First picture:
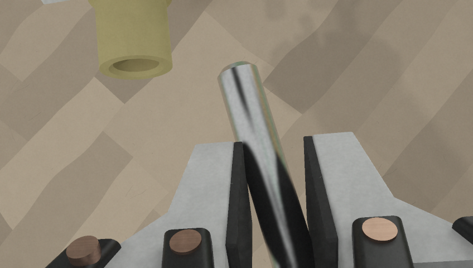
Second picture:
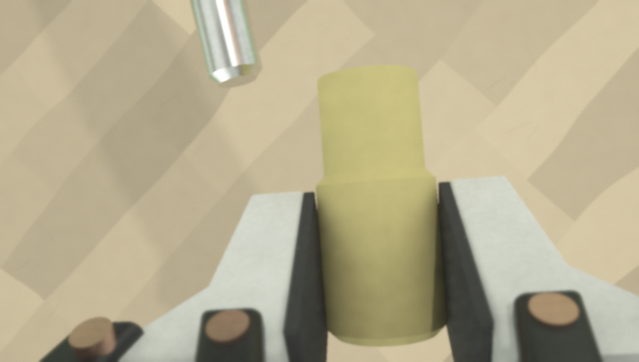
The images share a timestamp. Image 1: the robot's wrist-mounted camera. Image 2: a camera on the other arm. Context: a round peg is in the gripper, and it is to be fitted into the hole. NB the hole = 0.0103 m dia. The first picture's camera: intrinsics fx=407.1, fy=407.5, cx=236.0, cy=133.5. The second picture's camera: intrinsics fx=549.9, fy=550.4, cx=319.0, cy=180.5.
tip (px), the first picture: (235, 67)
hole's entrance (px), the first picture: (136, 68)
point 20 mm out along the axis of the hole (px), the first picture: (144, 155)
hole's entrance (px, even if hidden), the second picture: (366, 77)
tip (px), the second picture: (237, 81)
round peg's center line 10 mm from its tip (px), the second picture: (224, 26)
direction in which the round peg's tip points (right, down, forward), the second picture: [0.23, 0.97, -0.04]
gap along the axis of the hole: 0.002 m
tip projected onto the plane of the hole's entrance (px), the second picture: (238, 94)
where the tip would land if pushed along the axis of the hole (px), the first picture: (234, 58)
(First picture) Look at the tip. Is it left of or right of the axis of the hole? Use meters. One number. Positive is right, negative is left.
0.022
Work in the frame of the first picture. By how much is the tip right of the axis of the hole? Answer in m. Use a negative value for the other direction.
0.022
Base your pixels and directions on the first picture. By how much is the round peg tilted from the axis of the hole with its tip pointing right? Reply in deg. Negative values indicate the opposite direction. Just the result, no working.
-9
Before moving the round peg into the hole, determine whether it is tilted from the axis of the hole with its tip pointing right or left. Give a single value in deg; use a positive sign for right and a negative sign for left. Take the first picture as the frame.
-9
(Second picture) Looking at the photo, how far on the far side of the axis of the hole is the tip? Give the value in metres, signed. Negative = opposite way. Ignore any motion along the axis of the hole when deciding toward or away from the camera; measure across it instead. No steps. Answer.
0.006
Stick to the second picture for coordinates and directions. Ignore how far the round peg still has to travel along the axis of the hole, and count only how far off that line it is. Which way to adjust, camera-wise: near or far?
Near.
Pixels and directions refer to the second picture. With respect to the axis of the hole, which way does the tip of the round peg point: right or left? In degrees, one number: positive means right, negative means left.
9
